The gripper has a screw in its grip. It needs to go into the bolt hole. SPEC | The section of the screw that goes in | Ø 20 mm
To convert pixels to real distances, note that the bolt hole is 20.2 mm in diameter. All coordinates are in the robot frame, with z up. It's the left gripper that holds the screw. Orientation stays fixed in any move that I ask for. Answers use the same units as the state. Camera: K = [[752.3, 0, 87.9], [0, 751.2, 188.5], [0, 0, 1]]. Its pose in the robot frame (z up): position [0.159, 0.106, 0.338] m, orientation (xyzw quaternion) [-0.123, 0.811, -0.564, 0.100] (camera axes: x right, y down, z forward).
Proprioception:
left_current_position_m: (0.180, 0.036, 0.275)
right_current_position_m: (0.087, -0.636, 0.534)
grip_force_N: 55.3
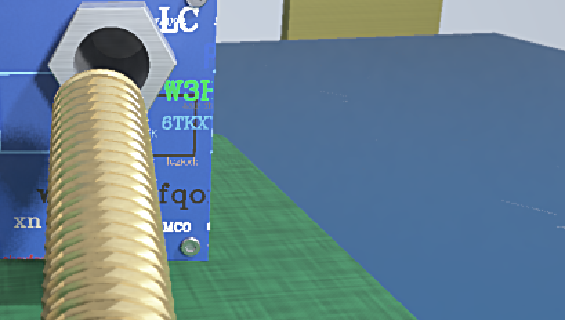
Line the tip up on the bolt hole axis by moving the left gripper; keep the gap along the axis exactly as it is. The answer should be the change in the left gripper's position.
(-0.001, 0.000, 0.001)

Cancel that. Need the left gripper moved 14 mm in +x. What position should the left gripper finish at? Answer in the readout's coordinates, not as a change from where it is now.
(0.194, 0.036, 0.275)

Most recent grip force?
55.3 N
